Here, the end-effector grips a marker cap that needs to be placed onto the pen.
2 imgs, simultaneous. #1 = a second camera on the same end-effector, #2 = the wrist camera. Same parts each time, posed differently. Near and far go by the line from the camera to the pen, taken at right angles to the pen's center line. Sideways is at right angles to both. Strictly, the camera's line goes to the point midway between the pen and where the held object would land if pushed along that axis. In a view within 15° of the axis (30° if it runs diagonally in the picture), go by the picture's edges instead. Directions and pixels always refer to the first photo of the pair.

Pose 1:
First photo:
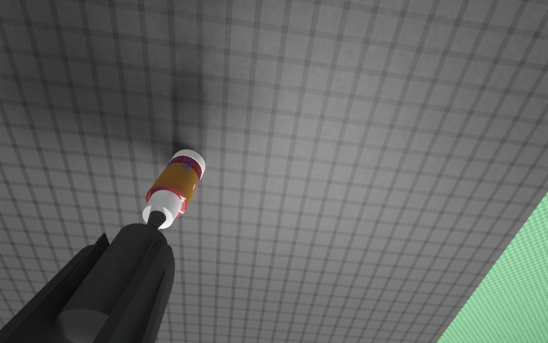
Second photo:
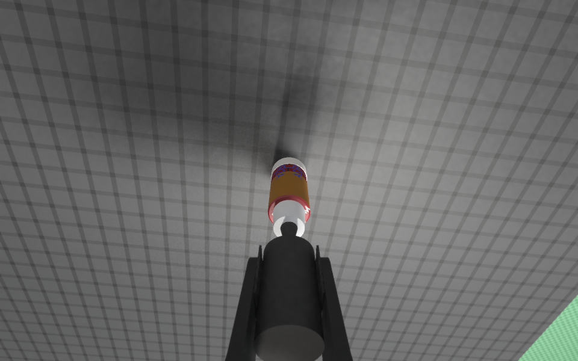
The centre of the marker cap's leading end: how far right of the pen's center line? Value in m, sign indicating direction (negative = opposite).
0.000
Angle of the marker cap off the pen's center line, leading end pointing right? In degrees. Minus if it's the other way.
0
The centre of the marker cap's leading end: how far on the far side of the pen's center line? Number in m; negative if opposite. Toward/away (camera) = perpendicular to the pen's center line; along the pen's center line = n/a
0.000
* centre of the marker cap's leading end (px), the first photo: (143, 241)
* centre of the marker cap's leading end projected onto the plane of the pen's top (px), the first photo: (151, 228)
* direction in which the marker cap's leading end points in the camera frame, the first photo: [0.00, -0.49, 0.87]

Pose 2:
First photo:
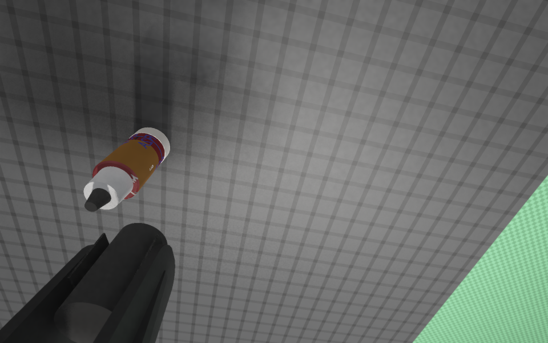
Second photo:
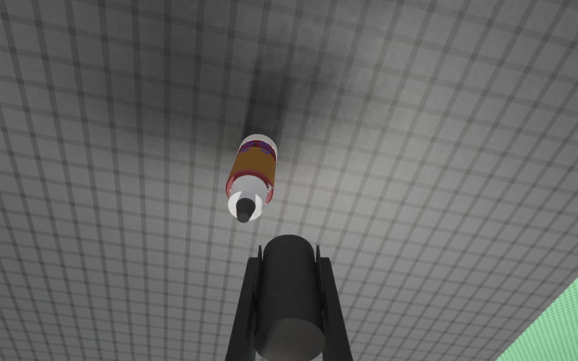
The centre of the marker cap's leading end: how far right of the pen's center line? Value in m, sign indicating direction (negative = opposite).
+0.020
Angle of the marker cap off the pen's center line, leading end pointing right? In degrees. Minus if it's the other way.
+2
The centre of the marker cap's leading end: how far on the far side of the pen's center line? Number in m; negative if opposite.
+0.002
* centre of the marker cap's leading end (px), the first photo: (143, 241)
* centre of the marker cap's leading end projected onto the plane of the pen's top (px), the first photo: (144, 240)
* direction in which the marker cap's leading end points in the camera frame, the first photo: [-0.01, -0.44, 0.90]
